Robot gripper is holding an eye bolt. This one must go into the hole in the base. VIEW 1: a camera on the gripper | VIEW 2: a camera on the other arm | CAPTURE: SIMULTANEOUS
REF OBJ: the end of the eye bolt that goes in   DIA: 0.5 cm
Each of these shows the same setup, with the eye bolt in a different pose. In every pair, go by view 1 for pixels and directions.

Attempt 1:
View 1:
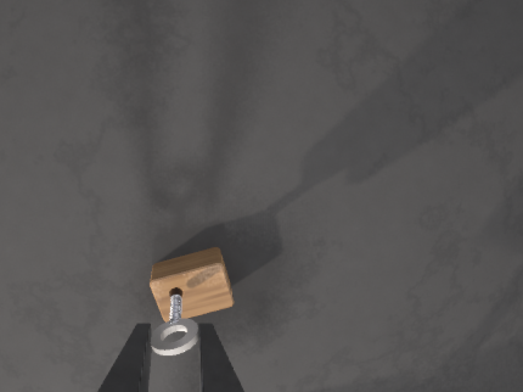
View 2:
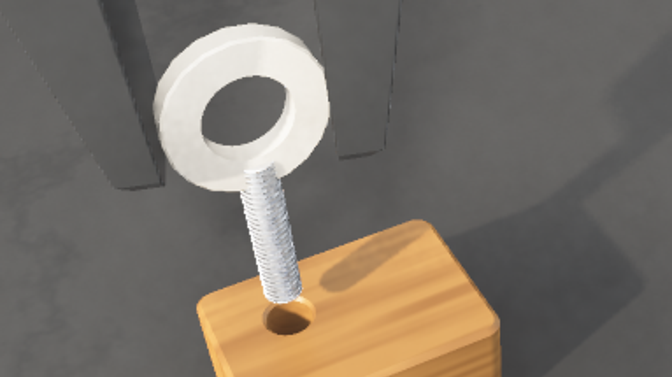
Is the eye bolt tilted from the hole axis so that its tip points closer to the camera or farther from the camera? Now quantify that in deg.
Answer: 0 degrees

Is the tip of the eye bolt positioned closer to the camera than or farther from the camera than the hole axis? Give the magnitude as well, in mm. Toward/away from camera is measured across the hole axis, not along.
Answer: 0 mm

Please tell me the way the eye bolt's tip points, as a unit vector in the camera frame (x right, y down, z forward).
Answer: [0.00, -0.28, 0.96]

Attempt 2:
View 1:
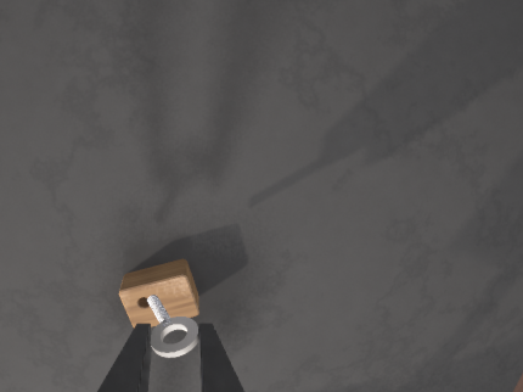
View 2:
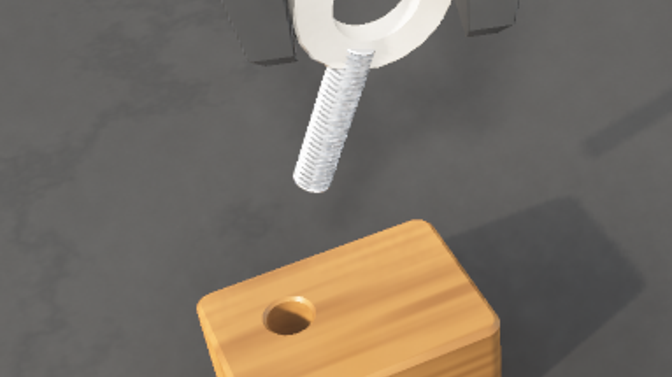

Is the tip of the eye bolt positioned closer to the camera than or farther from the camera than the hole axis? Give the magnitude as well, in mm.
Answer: 11 mm closer

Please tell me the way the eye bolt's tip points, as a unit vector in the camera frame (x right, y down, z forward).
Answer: [-0.37, -0.30, 0.88]

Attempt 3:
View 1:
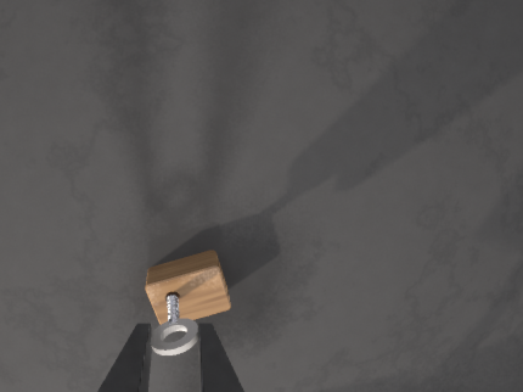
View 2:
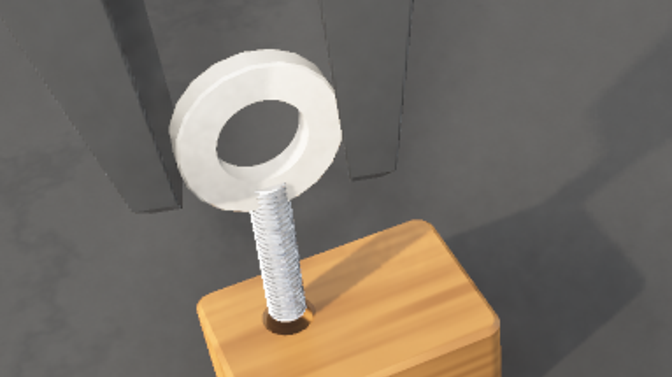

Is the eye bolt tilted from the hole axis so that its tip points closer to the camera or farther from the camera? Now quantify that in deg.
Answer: 0 degrees

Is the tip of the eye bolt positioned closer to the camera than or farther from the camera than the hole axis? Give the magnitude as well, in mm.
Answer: 0 mm

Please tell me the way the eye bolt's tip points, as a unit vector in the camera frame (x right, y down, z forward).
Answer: [-0.06, -0.27, 0.96]
